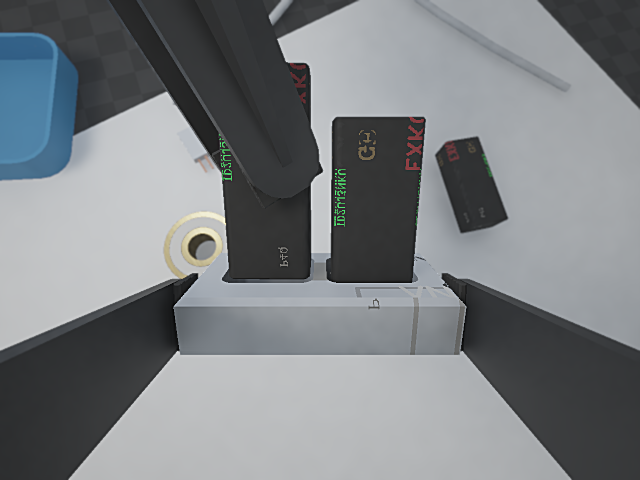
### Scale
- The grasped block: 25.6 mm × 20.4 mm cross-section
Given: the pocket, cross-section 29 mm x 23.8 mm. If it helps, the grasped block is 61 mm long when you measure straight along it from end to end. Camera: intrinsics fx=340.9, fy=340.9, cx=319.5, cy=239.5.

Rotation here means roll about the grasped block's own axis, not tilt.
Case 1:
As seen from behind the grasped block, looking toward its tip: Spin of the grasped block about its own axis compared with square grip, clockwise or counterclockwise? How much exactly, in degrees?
clockwise, 28 degrees
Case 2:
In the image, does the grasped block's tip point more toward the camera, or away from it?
away
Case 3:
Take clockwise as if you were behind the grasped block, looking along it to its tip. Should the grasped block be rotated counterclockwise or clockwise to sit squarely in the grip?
counterclockwise
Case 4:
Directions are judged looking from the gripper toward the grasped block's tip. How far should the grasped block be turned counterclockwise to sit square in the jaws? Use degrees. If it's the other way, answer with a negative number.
28
